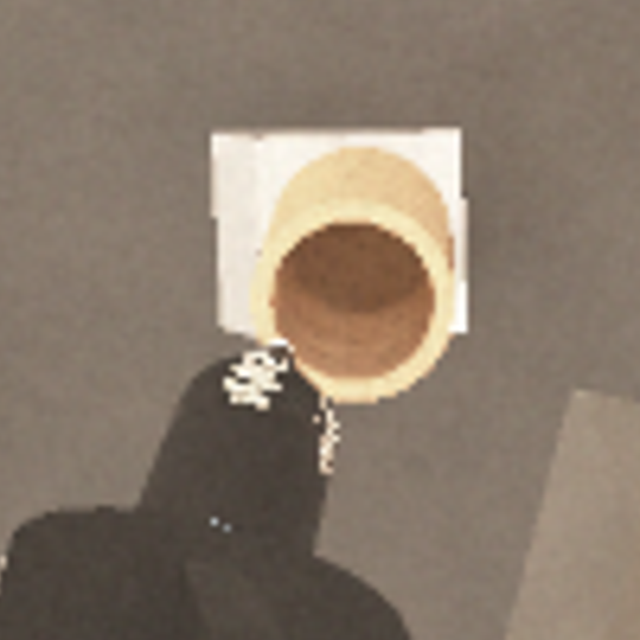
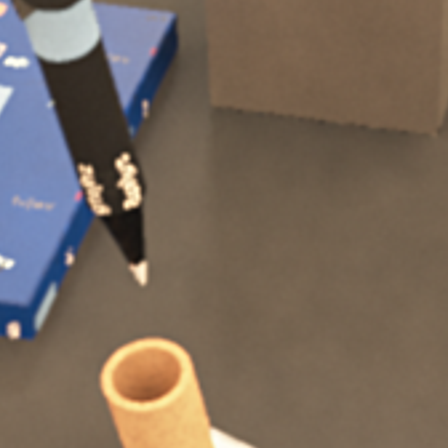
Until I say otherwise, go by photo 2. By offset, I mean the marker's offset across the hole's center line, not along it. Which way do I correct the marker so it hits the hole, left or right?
left
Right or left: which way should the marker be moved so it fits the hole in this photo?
left
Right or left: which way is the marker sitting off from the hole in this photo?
right
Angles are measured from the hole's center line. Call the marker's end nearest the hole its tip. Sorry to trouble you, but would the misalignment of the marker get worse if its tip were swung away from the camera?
No
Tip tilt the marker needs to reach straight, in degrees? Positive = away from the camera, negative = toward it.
+3°
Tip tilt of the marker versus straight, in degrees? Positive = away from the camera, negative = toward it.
-3°
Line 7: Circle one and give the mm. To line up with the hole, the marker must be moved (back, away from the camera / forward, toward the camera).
Forward, toward the camera, 2 mm
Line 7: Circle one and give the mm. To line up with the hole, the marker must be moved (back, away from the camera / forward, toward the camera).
Forward, toward the camera, 2 mm
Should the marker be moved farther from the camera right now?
No
